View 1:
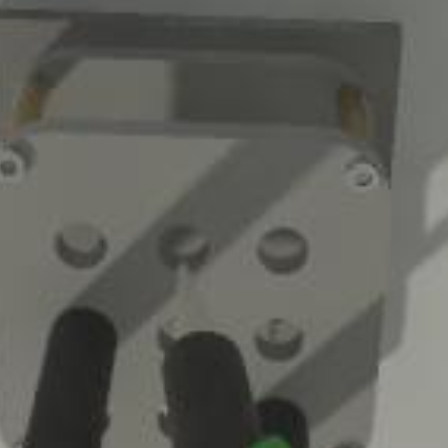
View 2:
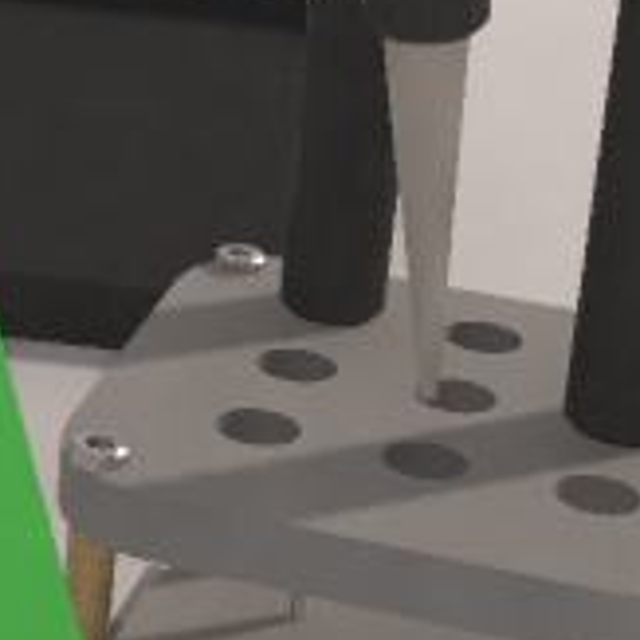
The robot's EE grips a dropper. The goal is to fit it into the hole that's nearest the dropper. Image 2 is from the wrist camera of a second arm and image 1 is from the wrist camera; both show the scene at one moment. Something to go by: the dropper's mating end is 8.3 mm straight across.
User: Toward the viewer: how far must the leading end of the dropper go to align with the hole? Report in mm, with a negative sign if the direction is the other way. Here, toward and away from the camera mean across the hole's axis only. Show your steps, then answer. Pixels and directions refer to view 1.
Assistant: View 1: tip at (183, 268), hole at (182, 248)
View 2: tip at (429, 396), hole at (424, 460)
Let g be the gap along the axis, d the offset away from view 1's camera, and s the offset to the right in view 1
s ≈ 0.4 mm
In view 1 it looks 3.2 mm out along the axis: 0.42 g + 0.91 d = 3.2
In view 2 it looks 6.4 mm out along the axis: 0.91 g + 0.41 d + 0.08 s = 6.4
Solving: g = 6.8 mm, d = 0.4 mm
So: 0.4
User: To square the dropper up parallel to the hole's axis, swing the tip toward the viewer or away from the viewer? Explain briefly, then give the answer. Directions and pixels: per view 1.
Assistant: Tip at (183, 268)
50 mm back along its center line: (209, 399)
If it were straight, that would be at (171, 424)
The difference has a component of 26.7 px toward the viewer
At about 6.21 px/mm, that's 26.7 / 6.21 = 4.3 mm
Its tail end leans asin(4.3 / 50) = 5° that way, so its tip points away from the viewer
So: toward
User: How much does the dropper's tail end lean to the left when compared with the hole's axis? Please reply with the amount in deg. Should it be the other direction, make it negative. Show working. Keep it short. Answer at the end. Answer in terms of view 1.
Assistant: Tip at (183, 268)
50 mm back along its center line: (209, 399)
If it were straight, that would be at (171, 424)
The difference has a component of 35.6 px to the right
At about 7.26 px/mm, that's 35.6 / 7.26 = 4.9 mm
Its tail end leans asin(4.9 / 50) = 6° that way, so its tip points to the left
So: -6
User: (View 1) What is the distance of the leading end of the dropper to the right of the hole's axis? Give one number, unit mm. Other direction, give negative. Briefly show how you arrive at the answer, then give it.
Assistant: Tip at (183, 268), hole at (182, 248)
Gap along the axis ≈ 6.8 mm
Pushed straight in, it lands at (184, 251)
Its miss has a component of 2.5 px to the right
Scale that way ≈ 5.87 px/mm
Offset = 2.5 / 5.87 = 0.4 mm
So: 0.4
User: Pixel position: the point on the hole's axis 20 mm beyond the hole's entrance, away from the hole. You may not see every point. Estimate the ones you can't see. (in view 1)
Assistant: (178, 301)
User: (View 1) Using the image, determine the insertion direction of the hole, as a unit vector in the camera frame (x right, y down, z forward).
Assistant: [-0.03, -0.53, 0.85]
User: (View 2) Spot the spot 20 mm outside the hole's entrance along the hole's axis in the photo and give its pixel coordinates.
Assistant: (447, 275)
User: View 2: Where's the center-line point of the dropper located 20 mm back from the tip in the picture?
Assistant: (427, 212)
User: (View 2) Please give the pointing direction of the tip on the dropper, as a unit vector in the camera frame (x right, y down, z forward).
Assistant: [0.07, 0.93, 0.36]
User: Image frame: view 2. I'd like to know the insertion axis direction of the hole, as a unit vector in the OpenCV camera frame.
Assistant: [-0.06, 0.95, 0.32]
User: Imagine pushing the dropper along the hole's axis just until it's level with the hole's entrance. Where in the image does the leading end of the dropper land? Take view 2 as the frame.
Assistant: (421, 457)
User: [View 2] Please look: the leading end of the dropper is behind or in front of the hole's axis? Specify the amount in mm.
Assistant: 0.5 mm behind
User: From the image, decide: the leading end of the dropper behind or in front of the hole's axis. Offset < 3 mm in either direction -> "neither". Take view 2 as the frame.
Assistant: neither
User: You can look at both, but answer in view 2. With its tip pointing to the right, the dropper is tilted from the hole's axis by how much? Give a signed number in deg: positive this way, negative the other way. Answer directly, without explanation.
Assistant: 7
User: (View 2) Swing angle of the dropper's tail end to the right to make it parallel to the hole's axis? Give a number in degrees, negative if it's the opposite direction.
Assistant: 7
